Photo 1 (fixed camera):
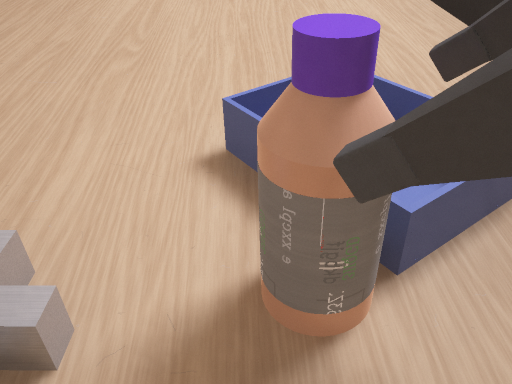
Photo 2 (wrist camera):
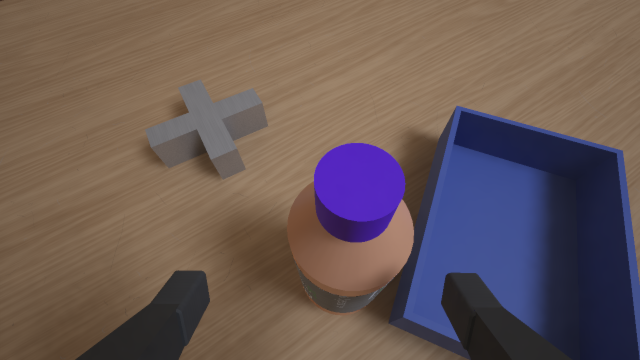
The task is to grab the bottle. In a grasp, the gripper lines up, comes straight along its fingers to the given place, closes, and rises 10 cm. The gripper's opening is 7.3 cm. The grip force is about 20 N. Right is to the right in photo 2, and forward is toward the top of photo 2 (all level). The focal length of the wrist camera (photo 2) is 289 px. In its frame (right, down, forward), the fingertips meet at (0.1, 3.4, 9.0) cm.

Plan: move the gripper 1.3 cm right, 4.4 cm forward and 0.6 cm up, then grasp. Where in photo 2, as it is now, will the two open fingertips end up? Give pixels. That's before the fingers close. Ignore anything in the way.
(260, 160) and (457, 161)

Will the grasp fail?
No.
